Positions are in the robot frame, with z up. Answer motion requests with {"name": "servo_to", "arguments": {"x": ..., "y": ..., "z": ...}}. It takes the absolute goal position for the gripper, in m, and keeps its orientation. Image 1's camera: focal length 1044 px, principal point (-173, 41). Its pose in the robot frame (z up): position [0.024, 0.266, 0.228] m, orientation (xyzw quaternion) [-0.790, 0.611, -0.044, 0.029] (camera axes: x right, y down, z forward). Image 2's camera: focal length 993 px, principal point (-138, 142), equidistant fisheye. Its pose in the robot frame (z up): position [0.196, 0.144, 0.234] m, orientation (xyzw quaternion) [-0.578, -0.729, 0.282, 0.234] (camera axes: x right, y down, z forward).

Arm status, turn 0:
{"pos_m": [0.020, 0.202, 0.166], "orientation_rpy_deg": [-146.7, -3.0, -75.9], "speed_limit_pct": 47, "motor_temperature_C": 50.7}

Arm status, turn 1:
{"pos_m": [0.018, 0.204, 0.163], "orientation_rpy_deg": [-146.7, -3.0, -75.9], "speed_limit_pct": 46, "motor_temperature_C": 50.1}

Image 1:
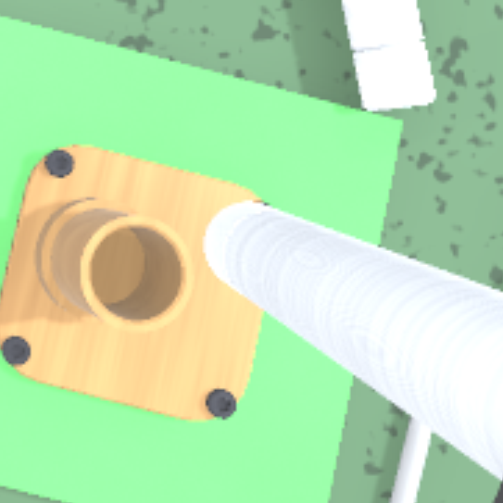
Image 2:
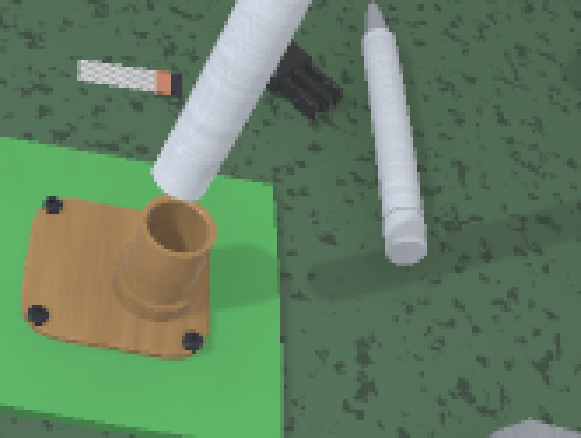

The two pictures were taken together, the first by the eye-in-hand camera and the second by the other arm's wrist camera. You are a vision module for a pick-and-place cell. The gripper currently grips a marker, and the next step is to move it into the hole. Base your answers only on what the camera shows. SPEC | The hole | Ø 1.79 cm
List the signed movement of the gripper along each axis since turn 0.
[-0.002, 0.002, -0.003]

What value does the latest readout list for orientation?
[-146.7, -3.0, -75.9]

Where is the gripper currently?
[0.018, 0.204, 0.163]

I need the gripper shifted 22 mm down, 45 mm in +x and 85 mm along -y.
{"name": "servo_to", "arguments": {"x": 0.063, "y": 0.119, "z": 0.141}}

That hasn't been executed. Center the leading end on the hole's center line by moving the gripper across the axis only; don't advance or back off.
{"name": "servo_to", "arguments": {"x": 0.008, "y": 0.211, "z": 0.163}}
